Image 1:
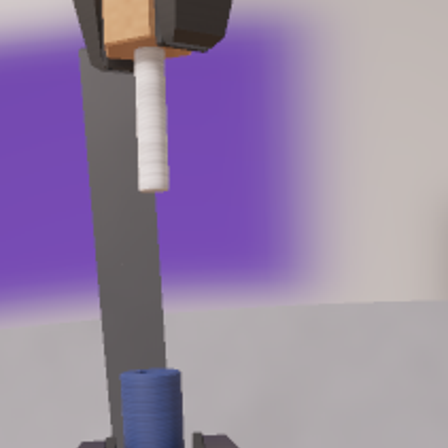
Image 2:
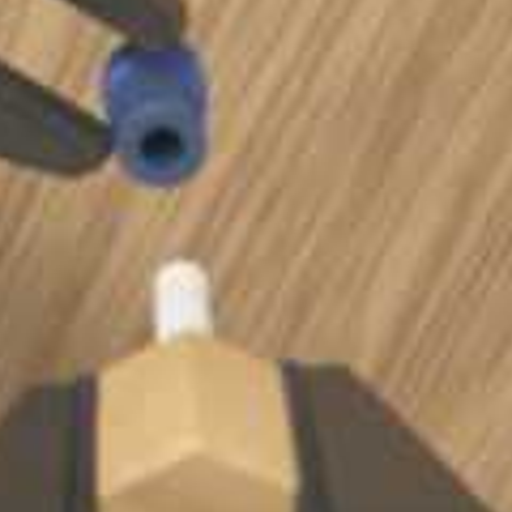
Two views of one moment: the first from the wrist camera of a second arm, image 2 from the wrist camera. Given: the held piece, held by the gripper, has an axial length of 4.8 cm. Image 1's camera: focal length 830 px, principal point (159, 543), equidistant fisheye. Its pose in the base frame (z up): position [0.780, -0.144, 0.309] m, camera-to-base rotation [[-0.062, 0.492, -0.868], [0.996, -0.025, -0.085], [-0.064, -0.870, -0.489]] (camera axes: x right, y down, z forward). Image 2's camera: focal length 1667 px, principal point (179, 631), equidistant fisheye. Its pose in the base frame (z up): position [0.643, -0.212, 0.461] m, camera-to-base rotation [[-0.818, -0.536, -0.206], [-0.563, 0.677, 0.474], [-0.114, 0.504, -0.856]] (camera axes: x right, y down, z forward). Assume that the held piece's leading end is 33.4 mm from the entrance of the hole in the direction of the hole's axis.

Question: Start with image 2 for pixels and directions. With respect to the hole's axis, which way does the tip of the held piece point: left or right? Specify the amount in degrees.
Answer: 2° right
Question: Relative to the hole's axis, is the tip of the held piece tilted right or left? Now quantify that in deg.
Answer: 2° right
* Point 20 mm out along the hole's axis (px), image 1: (144, 262)
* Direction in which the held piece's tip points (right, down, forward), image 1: [0.03, 0.95, 0.32]
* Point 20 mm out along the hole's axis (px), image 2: (171, 210)
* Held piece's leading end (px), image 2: (181, 284)
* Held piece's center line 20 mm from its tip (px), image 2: (187, 375)
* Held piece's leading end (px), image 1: (154, 191)
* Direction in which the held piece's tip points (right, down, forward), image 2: [-0.03, -0.61, 0.79]
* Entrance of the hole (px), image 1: (150, 371)
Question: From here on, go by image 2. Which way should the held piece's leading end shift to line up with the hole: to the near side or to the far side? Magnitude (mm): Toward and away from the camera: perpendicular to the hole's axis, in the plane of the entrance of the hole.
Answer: 2.9 mm to the near side
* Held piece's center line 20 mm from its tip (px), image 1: (150, 86)
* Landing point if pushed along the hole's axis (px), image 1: (163, 369)
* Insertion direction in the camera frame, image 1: [0.05, 0.95, 0.30]
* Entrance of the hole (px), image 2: (162, 147)
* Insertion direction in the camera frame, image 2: [-0.06, -0.60, 0.80]
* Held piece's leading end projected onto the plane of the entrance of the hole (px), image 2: (165, 169)
